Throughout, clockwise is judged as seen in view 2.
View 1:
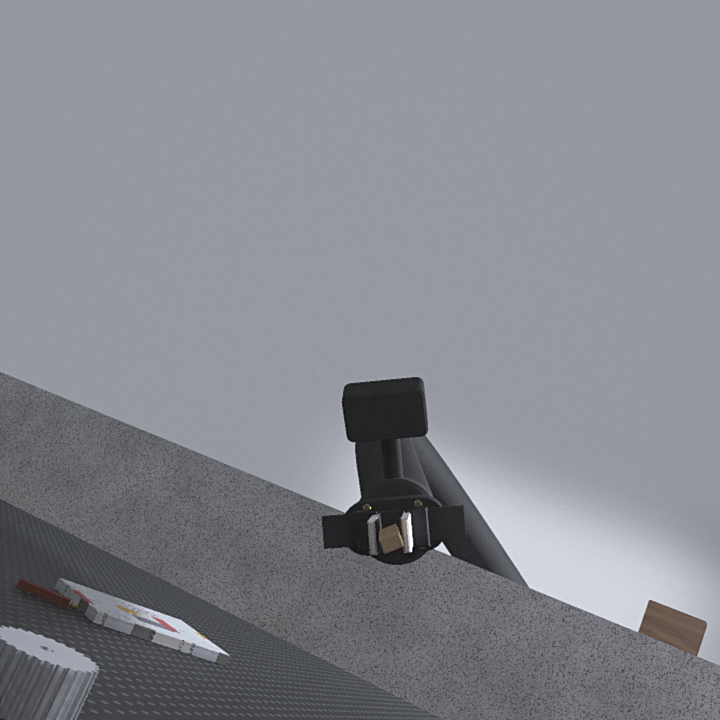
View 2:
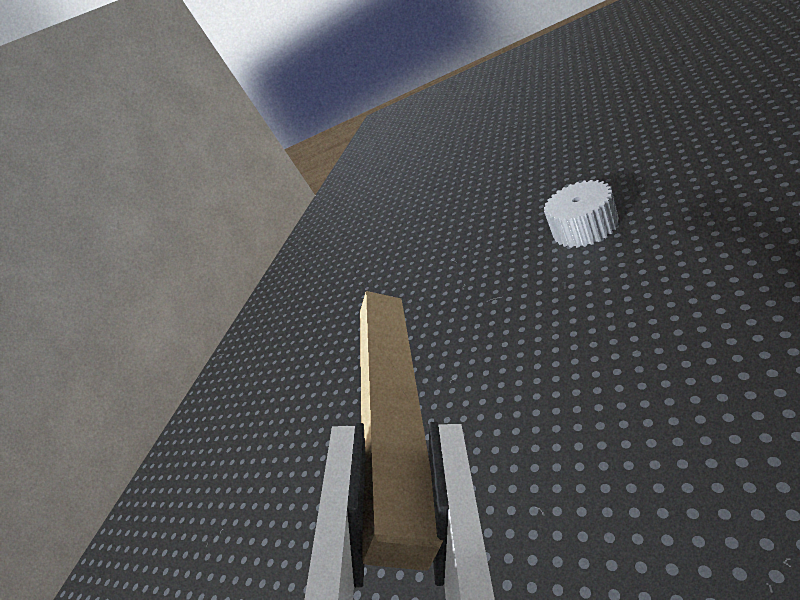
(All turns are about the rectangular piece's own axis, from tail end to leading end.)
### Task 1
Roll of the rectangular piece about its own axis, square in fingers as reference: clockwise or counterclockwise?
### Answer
clockwise
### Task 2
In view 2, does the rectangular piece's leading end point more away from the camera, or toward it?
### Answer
away
